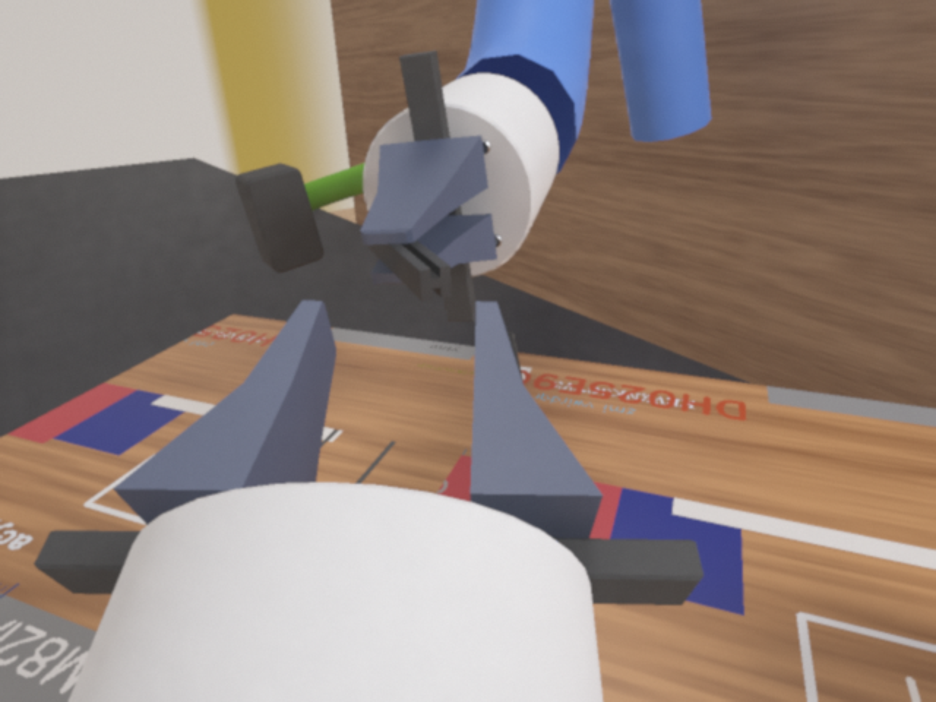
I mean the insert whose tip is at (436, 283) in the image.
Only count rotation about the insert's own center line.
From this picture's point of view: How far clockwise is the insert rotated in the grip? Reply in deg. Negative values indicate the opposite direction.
+8
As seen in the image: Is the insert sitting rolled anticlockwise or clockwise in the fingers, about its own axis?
Clockwise
